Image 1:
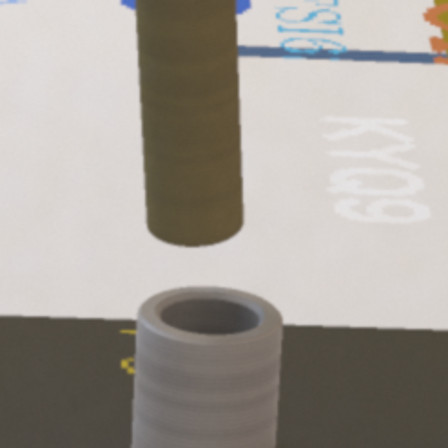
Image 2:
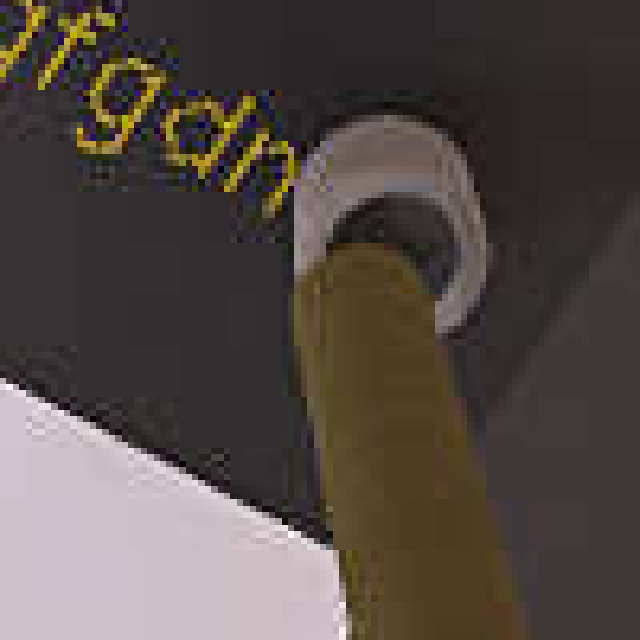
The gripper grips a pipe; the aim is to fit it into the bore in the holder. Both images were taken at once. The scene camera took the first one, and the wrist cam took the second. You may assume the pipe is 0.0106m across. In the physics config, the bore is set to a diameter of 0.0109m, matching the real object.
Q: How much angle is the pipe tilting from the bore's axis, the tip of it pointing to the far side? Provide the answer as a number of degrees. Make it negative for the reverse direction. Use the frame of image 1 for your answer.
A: 9

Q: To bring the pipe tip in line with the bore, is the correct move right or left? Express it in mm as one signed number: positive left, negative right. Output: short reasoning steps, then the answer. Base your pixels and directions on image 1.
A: Tip at (195, 222), bore at (210, 312)
Gap along the axis ≈ 9.7 mm
Pushed straight in, it lands at (191, 304)
Its miss has a component of 19.3 px left
Scale that way ≈ 9.1 px/mm
Offset = 19.3 / 9.1 = 2.1 mm
=> -2.1

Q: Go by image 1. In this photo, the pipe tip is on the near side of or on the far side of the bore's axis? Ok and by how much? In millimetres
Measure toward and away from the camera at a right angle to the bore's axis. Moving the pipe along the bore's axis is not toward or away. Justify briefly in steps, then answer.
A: Image 1: tip at (195, 222), bore at (210, 312)
Image 2: tip at (359, 304), bore at (393, 260)
Let g be the gap along the axis, d the offset away from image 1's camera, and s the offset to the right in image 1
s ≈ -2.1 mm
In image 1 it looks 9.8 mm out along the axis: 0.92 g + 0.39 d = 9.8
In image 2 it looks 3.0 mm out along the axis: 0.3 g - 0.65 d - 0.69 s = 3.0
Solving: g = 9.8 mm, d = 2.1 mm
=> 2.1 mm to the far side

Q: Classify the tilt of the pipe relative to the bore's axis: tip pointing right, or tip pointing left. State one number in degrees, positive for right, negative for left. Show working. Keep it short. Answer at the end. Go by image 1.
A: Tip at (195, 222)
20 mm back along its center line: (188, 59)
If it were straight, that would be at (203, 47)
The difference has a component of 14.7 px left
At about 9.42 px/mm, that's 14.7 / 9.42 = 1.6 mm
Its back end leans asin(1.6 / 20) = 5° that way, so its tip points right
=> 5

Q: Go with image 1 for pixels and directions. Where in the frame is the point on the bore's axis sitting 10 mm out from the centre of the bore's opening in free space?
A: (214, 228)

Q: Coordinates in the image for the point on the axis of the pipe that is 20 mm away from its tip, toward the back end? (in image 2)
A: (390, 431)

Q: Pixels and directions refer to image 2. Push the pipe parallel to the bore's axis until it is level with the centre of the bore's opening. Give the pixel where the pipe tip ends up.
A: (356, 267)
